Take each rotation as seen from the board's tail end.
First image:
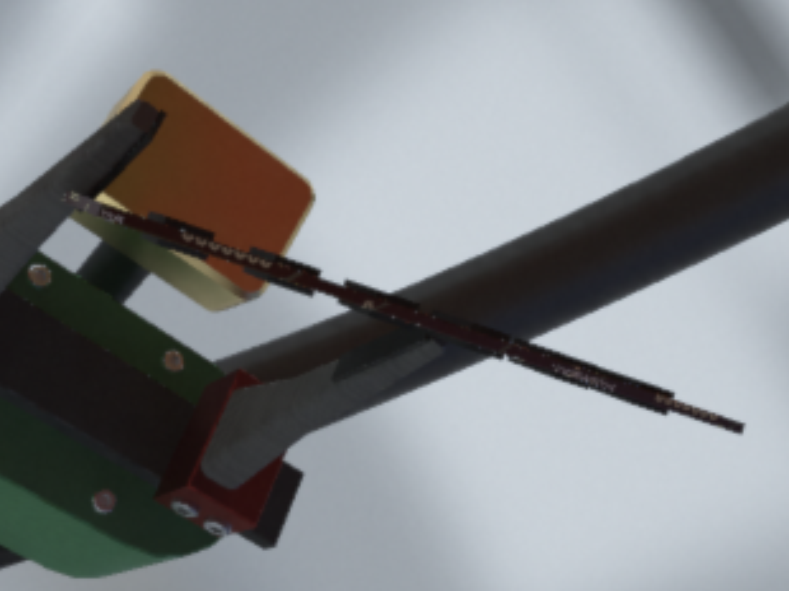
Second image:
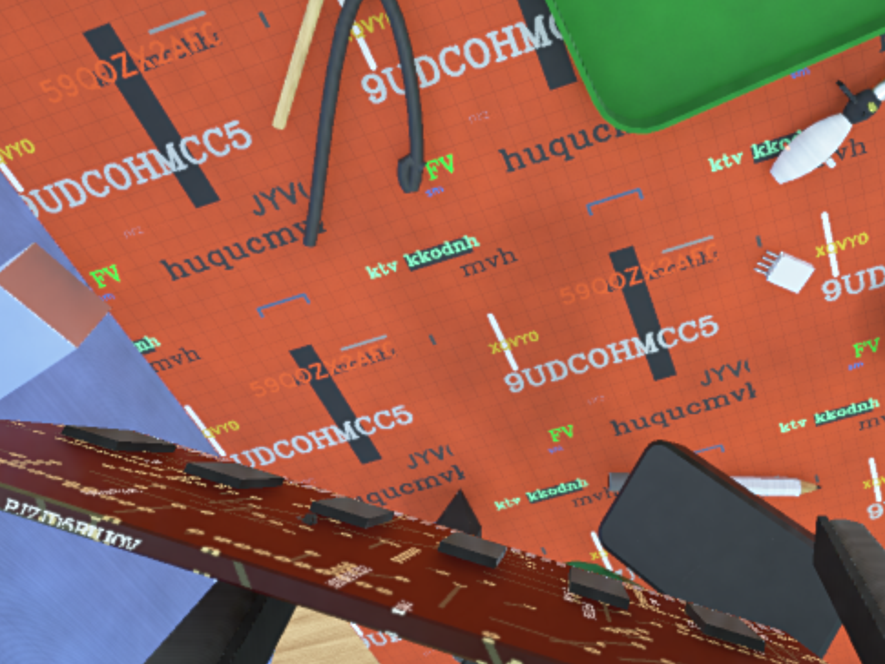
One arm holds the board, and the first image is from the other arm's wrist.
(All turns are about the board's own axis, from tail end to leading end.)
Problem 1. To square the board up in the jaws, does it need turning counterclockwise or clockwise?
Counterclockwise
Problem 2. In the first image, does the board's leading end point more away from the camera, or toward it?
Toward
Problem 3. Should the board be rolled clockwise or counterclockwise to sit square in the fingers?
Counterclockwise
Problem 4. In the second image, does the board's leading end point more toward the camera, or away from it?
Away
